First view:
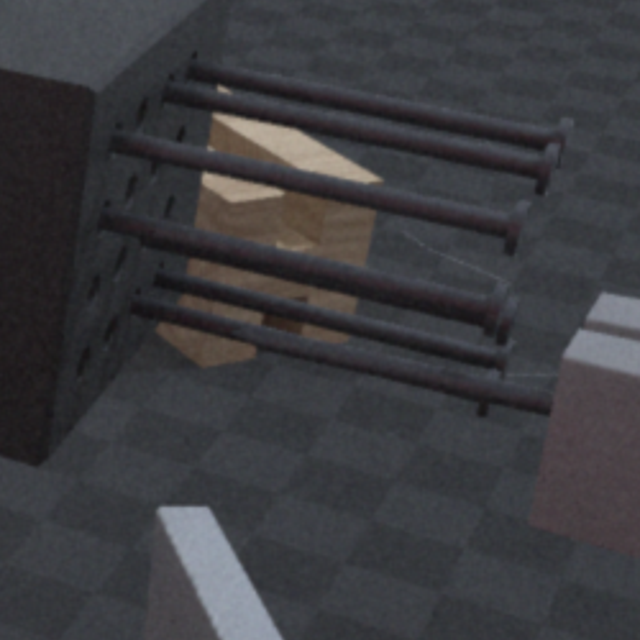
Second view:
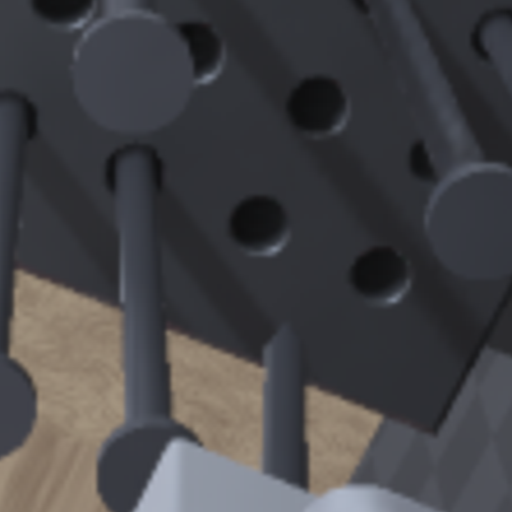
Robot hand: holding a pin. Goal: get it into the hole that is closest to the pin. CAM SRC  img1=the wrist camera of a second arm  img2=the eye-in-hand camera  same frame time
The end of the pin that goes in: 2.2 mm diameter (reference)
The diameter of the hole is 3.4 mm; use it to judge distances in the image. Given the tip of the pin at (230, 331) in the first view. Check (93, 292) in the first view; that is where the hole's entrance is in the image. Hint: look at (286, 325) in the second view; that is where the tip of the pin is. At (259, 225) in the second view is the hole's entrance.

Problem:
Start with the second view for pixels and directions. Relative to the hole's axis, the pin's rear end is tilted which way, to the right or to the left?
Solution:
left
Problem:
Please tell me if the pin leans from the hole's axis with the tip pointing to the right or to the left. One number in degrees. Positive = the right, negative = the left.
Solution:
5.3
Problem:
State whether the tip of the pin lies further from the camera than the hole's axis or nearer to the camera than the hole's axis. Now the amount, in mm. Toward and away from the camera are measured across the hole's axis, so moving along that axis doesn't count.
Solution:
0.3 mm further
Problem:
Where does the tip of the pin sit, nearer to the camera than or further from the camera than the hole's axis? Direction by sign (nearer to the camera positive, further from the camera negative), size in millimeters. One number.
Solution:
-0.3
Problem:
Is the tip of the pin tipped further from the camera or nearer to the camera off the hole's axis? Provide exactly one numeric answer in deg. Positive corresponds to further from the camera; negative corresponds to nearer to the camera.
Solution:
-1.4
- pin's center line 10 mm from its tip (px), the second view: (285, 415)
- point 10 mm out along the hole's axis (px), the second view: (272, 292)
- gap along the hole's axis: 14.2 mm
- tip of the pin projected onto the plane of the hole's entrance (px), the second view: (267, 228)
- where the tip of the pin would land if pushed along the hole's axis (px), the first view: (92, 297)
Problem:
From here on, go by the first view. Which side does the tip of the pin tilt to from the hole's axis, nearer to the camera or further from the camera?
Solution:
further
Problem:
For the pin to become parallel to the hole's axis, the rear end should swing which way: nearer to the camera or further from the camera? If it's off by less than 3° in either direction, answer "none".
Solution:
further
